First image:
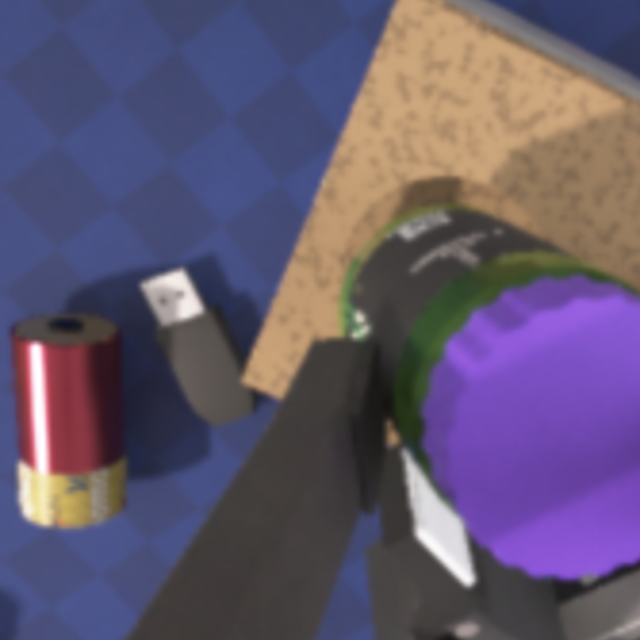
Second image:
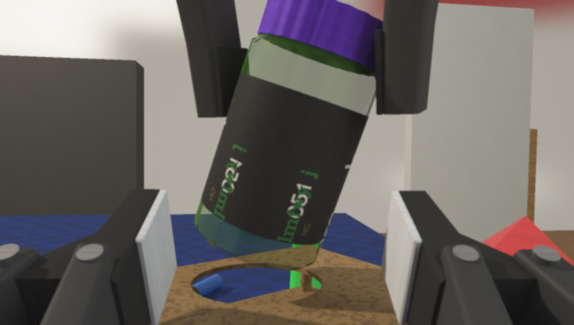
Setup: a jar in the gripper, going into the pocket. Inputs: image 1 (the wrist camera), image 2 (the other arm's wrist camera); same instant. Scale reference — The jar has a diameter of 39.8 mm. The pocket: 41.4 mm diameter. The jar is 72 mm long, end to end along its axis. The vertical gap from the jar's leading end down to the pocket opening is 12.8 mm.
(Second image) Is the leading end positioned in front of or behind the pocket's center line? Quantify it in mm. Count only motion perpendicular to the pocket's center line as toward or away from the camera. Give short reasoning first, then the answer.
The second image: leading end at (254, 241), pocket at (257, 280)
The first image: leading end at (443, 310), pocket at (448, 282)
Let g be the gap along the axis, d the offset away from the second image's camera, and s the offset to the right in the second image
s ≈ -0.9 mm
In the second image it looks 11.7 mm out along the axis: 0.95 g + 0.31 d = 11.7
In the first image it looks 5.1 mm out along the axis: 0.27 g - 0.67 d - 0.69 s = 5.1
Solving: g = 12.8 mm, d = -1.5 mm
Answer: in front, 1.5 mm
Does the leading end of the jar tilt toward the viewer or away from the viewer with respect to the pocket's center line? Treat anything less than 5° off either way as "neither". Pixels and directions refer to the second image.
away
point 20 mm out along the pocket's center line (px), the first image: (440, 313)
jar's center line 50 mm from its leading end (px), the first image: (533, 391)
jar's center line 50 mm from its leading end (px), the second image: (307, 88)
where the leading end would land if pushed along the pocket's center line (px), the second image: (254, 282)
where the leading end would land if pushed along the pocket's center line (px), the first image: (448, 291)
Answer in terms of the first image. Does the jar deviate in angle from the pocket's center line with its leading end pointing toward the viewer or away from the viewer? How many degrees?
away, 8°
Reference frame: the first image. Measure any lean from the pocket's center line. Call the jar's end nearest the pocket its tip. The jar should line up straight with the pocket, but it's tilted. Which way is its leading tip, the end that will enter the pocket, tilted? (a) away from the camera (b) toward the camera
a
